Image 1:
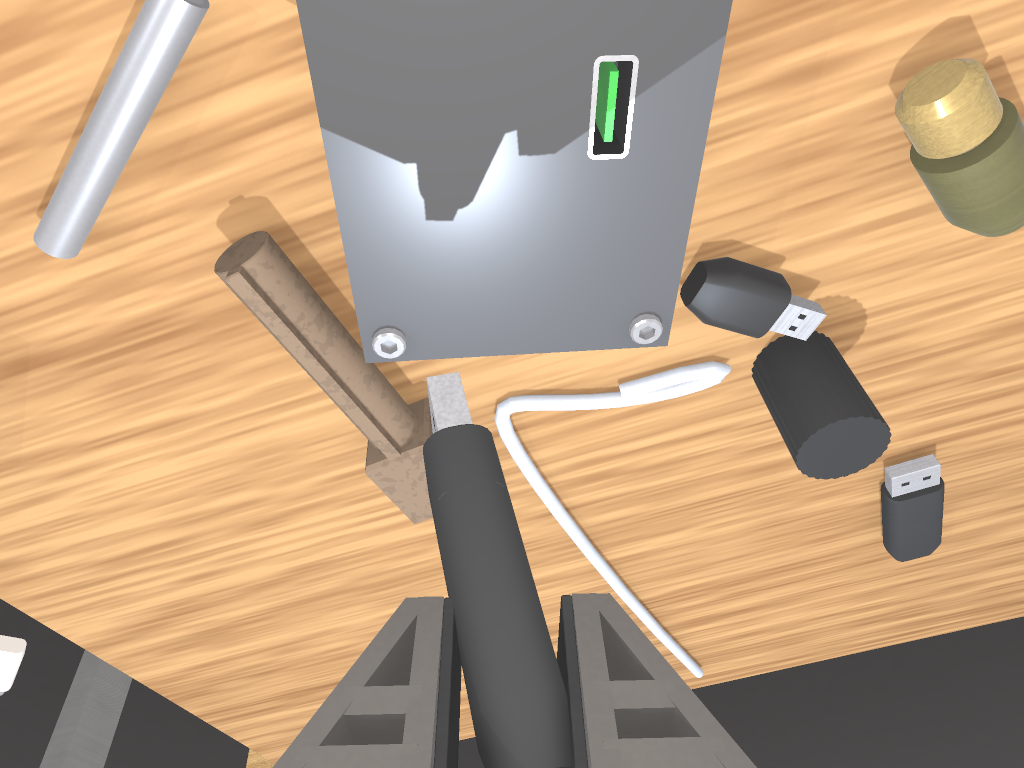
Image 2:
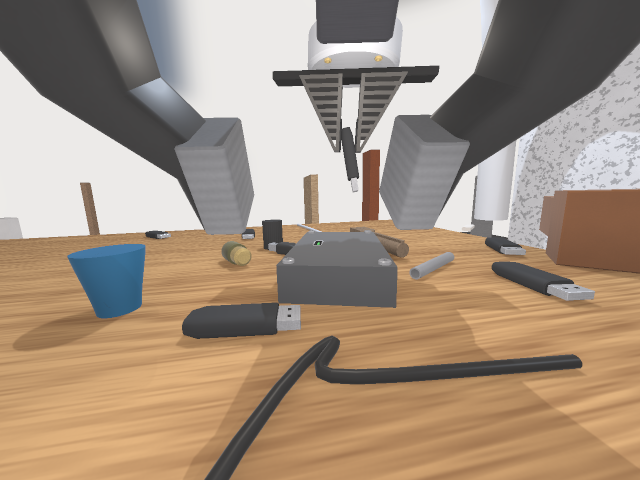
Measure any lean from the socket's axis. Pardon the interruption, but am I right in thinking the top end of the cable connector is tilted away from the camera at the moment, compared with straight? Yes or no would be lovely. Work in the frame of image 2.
Yes
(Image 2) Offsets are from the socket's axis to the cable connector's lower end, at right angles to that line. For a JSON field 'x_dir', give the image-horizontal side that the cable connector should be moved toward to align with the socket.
left
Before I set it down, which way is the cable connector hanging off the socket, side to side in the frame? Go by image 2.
Right
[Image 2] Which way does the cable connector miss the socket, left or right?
right
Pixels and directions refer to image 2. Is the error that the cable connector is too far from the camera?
Yes
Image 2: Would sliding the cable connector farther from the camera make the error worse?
Yes
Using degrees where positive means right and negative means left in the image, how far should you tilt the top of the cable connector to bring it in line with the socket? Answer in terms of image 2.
9.0°
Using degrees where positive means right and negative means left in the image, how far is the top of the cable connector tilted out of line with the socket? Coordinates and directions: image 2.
-9.0°
